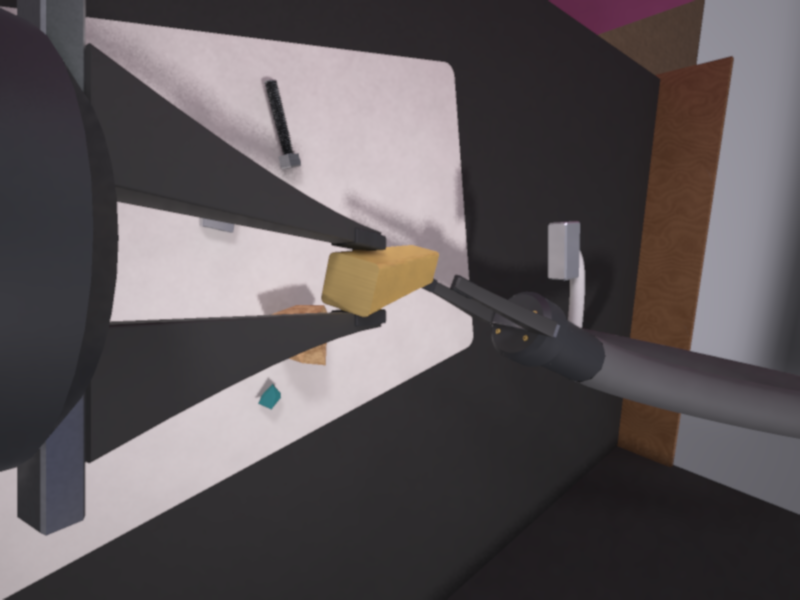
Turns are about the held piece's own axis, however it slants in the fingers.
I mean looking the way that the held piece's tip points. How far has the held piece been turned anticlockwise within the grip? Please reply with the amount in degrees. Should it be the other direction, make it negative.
-16.8
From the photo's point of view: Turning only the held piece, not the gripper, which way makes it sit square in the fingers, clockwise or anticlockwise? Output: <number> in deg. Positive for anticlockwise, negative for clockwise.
16.8
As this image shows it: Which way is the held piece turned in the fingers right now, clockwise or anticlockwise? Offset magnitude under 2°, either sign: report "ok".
clockwise
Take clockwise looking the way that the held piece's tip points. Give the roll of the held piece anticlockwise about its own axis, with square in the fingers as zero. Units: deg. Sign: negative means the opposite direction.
-16.8
